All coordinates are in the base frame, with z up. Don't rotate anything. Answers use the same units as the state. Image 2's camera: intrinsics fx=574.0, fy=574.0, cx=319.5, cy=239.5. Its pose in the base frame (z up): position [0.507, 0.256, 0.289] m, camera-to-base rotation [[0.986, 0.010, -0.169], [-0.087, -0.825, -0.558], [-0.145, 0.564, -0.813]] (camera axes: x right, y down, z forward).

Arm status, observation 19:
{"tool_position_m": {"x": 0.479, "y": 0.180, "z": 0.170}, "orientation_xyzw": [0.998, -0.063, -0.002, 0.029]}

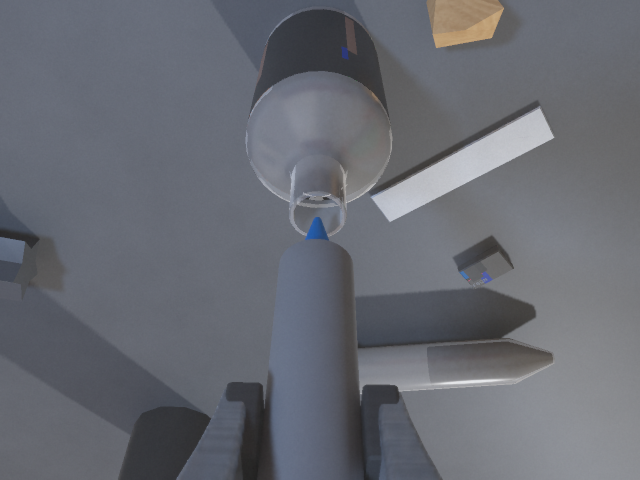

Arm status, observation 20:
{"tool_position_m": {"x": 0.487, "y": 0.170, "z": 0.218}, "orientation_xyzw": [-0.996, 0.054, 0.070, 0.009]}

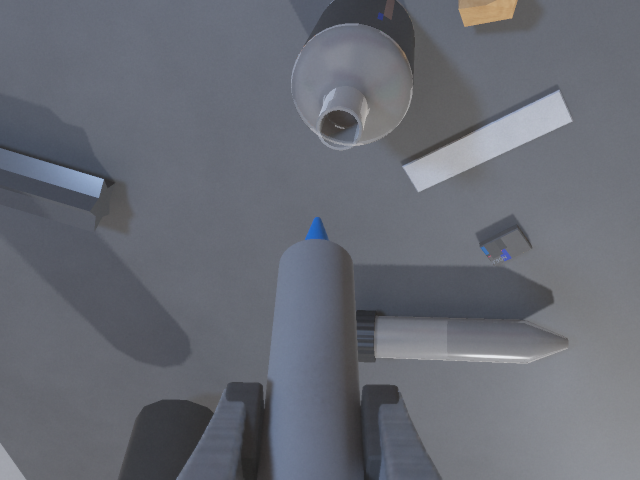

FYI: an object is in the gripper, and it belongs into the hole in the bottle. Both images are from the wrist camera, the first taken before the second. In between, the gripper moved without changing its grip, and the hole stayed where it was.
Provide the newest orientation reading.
[-0.996, 0.054, 0.070, 0.009]

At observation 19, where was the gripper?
{"x": 0.479, "y": 0.180, "z": 0.170}
